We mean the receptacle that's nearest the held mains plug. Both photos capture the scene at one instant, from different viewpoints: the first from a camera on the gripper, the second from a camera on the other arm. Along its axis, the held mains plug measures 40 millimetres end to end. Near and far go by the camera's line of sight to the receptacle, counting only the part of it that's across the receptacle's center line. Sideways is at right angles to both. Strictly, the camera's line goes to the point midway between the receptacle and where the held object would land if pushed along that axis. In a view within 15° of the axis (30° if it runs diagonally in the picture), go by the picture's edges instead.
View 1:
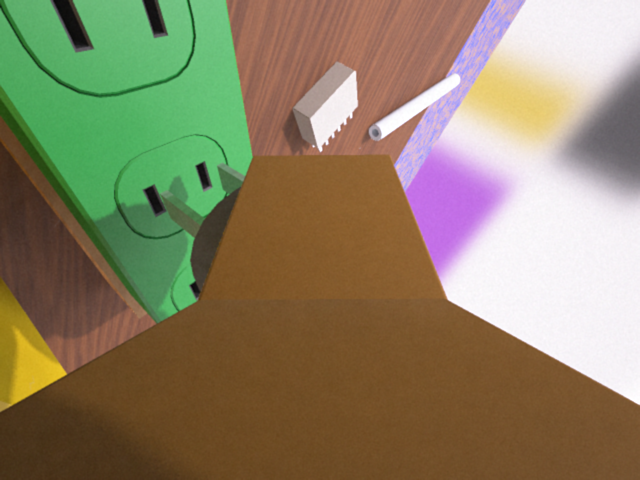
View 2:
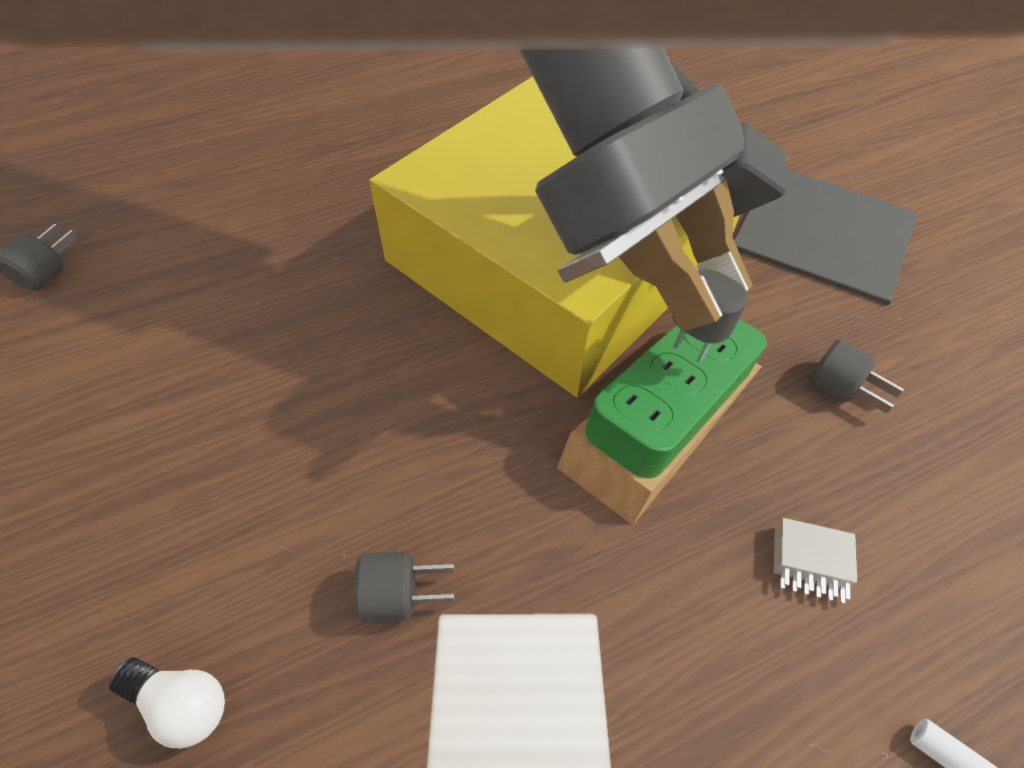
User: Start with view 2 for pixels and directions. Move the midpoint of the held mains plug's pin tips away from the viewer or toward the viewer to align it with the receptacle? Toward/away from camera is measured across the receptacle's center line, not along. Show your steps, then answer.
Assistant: View 2: tip at (688, 352), receptacle at (678, 372)
View 1: tip at (196, 189), receptacle at (180, 188)
Let g be the gap along the axis, d the offset away from view 2's camera, and s the offset to the right in view 2
s ≈ 0.3 mm
In view 2 it looks 10.5 mm out along the axis: 0.76 g + 0.65 d = 10.5
In view 1 it looks 2.4 mm out along the axis: 0.61 g - 0.76 d + 0.23 s = 2.4
Solving: g = 9.7 mm, d = 4.8 mm
Answer: Toward
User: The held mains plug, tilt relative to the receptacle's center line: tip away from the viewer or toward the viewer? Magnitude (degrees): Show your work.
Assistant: Tip at (688, 352)
30 mm back along its center line: (709, 305)
If it were straight, that would be at (711, 303)
The difference has a component of 1.7 px toward the viewer
At about 1.31 px/mm, that's 1.7 / 1.31 = 1.3 mm
Its rear end leans asin(1.3 / 30) = 2° that way, so its tip points away from the viewer
Answer: 2 degrees away
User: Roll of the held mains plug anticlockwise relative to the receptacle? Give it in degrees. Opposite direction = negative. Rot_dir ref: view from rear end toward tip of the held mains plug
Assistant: 1
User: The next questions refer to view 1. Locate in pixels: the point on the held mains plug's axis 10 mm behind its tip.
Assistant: (227, 210)
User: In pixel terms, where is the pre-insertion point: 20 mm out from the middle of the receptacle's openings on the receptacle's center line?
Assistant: (235, 225)
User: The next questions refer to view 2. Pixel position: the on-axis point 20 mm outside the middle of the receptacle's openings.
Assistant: (692, 342)
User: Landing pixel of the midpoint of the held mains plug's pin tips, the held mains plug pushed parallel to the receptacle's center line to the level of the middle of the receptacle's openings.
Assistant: (682, 366)
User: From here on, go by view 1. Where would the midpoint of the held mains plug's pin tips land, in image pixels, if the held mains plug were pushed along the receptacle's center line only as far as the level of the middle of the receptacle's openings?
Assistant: (170, 172)
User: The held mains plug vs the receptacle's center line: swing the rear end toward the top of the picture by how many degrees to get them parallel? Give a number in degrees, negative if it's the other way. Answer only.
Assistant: 1
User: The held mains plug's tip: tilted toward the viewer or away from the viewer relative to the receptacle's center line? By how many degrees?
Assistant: 2 degrees toward
